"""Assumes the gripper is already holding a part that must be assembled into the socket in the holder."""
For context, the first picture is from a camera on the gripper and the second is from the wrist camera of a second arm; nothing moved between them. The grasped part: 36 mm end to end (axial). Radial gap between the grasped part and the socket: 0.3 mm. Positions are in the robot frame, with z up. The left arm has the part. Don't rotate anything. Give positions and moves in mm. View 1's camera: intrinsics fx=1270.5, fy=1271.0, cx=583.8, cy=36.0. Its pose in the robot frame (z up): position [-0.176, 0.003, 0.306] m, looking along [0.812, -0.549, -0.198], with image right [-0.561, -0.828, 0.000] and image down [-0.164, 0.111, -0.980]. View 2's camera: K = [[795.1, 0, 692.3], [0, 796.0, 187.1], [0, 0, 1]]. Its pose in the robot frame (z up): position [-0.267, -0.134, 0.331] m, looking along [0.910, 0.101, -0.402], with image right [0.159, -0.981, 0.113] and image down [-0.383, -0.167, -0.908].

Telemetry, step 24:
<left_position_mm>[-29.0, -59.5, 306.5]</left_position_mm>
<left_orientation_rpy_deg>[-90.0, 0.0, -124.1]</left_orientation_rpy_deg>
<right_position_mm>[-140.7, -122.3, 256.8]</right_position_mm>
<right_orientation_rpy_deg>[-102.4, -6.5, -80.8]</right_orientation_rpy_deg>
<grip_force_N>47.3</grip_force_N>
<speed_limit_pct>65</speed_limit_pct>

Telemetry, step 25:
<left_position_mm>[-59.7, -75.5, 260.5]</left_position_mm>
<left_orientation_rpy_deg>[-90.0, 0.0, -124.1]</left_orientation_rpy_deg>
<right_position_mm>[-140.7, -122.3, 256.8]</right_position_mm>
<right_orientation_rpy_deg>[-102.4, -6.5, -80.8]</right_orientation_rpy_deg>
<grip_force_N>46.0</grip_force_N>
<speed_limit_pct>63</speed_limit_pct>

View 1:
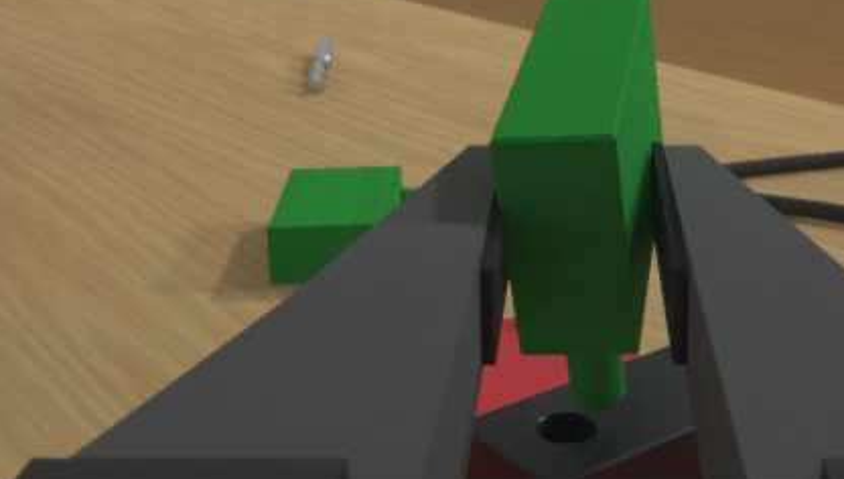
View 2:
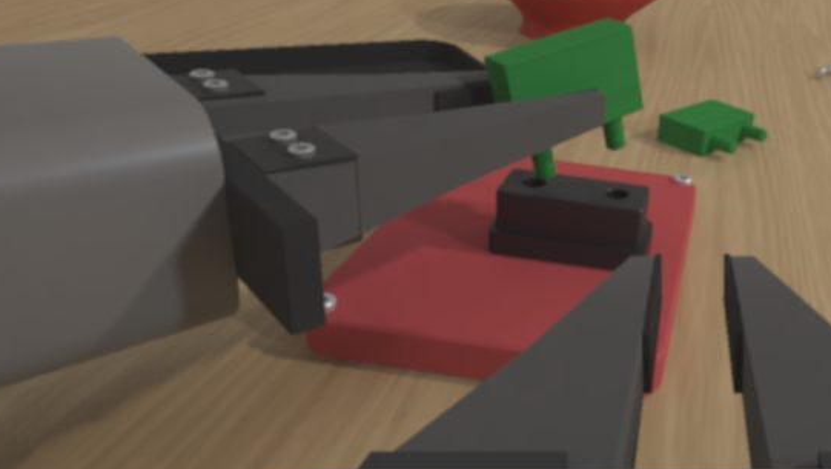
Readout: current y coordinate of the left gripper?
-75.5

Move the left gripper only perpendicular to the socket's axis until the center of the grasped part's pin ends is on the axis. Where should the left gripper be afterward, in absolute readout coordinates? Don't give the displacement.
[-66.7, -75.9, 260.5]

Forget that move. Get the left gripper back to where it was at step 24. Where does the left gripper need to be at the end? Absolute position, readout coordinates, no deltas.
[-29.0, -59.5, 306.5]
